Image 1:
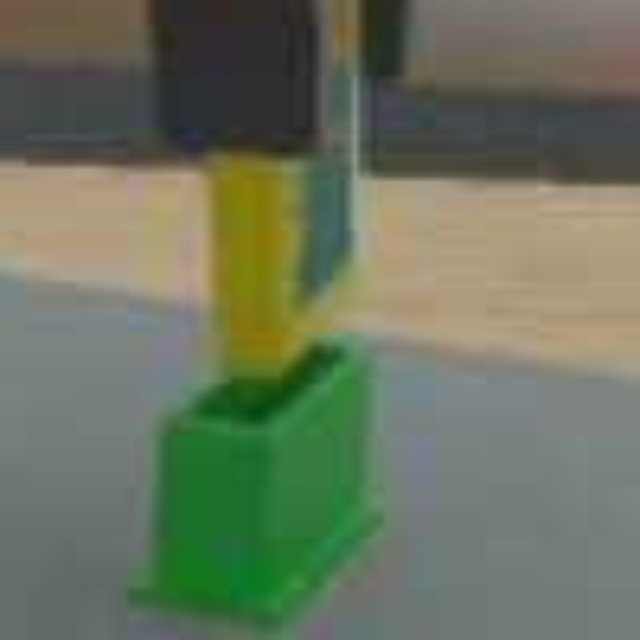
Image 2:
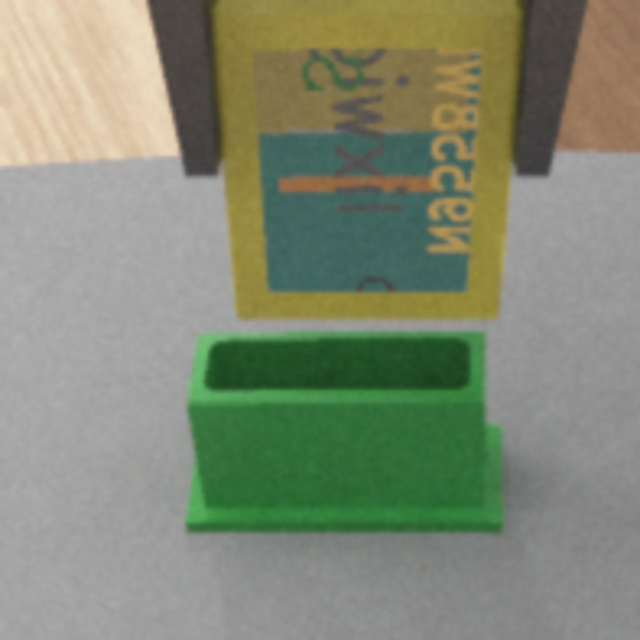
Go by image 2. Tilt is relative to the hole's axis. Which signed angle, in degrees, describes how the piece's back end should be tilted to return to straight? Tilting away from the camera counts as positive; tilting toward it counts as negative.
+4°
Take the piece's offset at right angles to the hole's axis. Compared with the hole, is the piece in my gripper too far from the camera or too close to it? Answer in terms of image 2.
It's too far from the camera.
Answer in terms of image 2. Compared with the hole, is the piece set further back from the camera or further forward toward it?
Further back
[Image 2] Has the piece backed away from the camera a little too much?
Yes
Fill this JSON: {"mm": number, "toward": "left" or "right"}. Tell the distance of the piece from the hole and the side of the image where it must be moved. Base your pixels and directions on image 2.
{"mm": 3.4, "toward": "left"}
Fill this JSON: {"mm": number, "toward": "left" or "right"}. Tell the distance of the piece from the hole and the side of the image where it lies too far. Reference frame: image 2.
{"mm": 3.4, "toward": "right"}
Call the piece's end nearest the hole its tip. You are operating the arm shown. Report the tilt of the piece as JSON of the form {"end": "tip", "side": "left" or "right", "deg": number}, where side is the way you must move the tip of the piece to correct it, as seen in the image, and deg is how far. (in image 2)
{"end": "tip", "side": "right", "deg": 2}
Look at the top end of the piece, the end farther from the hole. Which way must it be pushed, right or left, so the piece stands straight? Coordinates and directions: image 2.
Left
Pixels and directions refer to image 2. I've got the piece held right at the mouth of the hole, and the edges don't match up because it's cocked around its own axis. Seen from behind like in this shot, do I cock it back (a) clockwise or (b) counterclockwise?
a
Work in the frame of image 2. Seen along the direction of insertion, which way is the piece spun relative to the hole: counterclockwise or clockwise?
It's spun counterclockwise.
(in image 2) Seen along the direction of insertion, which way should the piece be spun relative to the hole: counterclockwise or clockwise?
It should be spun clockwise.
